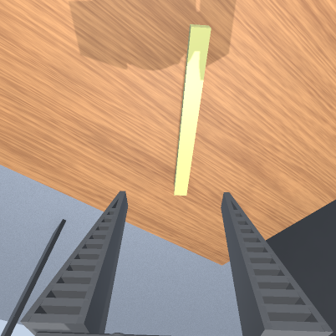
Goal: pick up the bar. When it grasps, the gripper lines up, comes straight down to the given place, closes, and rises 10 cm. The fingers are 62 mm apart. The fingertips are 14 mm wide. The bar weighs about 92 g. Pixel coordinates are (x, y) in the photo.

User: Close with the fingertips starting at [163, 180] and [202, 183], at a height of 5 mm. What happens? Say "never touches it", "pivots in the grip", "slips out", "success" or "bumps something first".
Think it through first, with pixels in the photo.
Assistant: Way in: clear.
The fingers overlap it by 18 mm from their tips.
Width at the pads: 20 mm
Once gripped, the pads press on it head-on.
Weight: about 92 g
Center of mass: [187, 127], 101 mm horizontally from the middle of where it's gripped
The pads can hold that.
Answer: success
